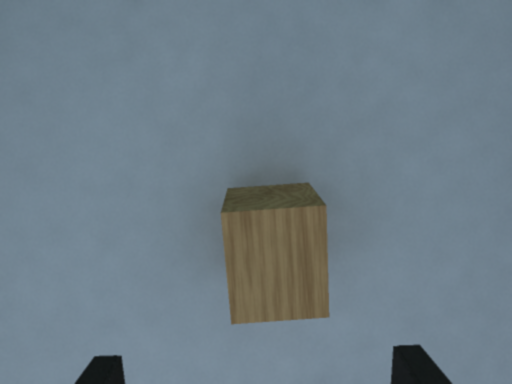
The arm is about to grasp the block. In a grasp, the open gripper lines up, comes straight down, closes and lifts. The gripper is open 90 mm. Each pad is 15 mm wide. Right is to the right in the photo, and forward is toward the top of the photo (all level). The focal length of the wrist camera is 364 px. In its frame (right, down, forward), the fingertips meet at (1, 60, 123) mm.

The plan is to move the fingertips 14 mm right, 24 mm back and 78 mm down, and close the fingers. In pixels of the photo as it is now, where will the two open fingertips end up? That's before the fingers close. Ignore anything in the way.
(199, 311) and (359, 306)

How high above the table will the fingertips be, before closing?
28 mm

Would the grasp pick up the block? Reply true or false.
false
